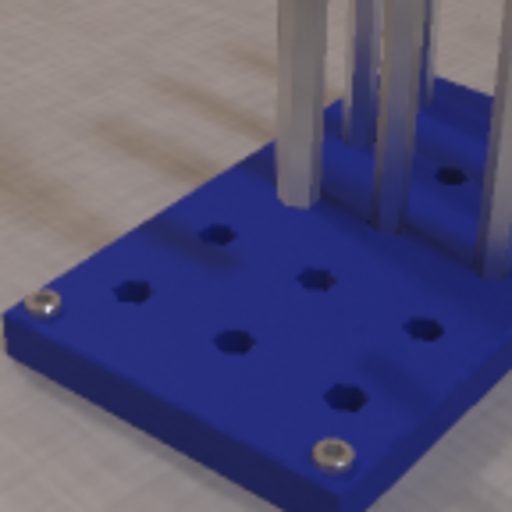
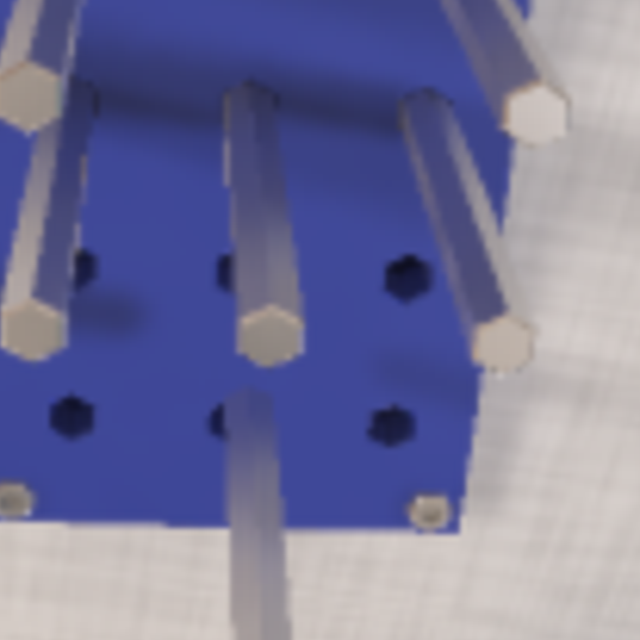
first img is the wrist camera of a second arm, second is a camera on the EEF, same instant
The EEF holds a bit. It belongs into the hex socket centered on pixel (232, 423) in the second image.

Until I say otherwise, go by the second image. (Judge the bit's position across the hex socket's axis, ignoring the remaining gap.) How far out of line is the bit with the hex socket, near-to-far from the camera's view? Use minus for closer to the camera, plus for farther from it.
-16.5 mm
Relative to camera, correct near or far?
Far
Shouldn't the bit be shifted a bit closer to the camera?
No
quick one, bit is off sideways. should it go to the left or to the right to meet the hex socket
to the left
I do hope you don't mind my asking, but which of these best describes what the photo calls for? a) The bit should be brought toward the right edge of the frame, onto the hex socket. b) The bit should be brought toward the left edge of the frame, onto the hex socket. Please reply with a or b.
b
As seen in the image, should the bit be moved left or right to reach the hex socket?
Left
